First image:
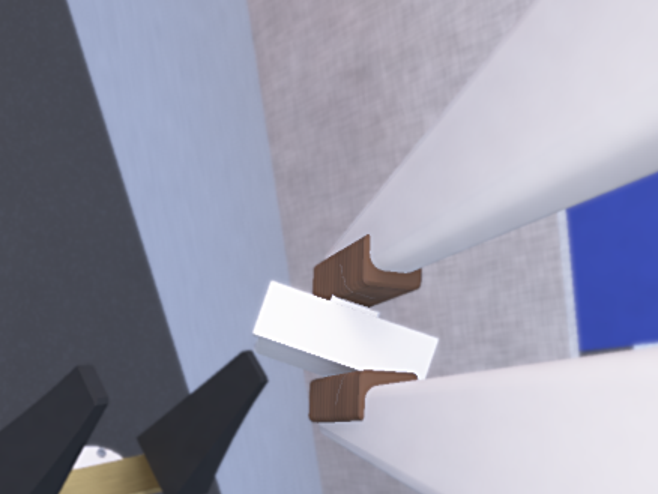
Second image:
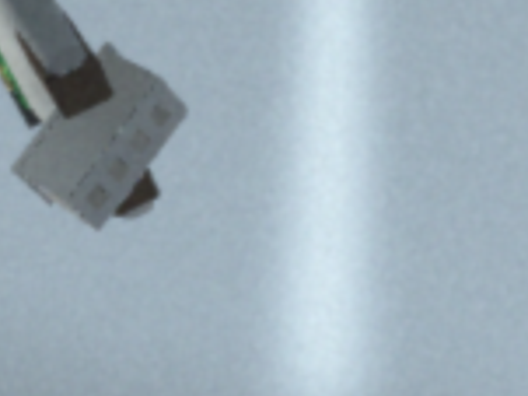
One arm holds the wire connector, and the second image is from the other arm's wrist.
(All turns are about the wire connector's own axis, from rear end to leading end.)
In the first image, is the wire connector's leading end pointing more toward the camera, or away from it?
away
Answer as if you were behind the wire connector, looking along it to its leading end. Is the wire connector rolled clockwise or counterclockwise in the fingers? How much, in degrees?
17° clockwise
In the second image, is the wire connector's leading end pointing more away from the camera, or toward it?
toward
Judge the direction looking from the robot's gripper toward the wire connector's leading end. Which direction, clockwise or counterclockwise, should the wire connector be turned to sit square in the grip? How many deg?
17° counterclockwise
